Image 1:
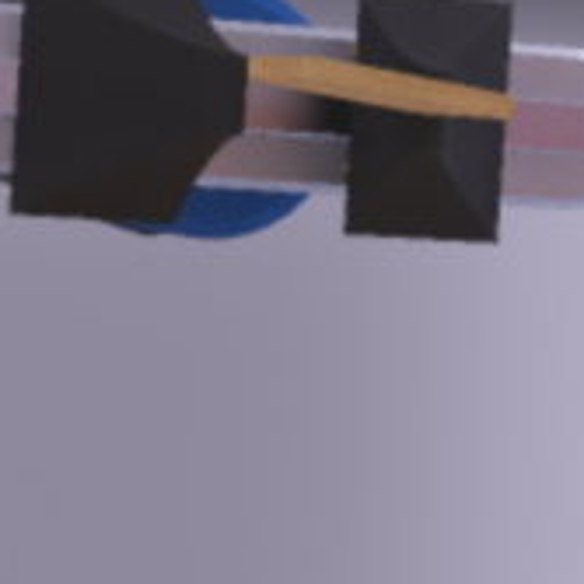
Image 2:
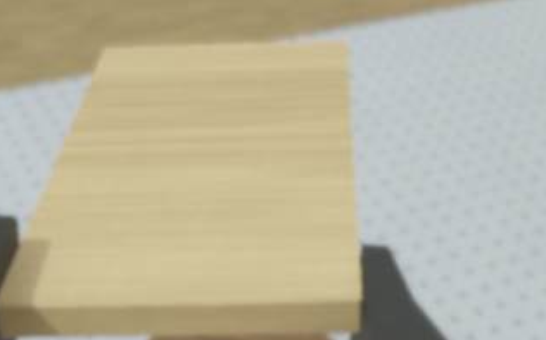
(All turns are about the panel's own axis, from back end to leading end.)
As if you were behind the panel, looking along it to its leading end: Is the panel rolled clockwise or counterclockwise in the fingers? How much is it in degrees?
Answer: Counterclockwise, 6.8 degrees
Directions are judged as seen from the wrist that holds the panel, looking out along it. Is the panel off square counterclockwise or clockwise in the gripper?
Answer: Counterclockwise
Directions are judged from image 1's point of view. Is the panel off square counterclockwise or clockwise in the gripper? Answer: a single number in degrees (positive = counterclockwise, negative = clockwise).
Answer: -6.8
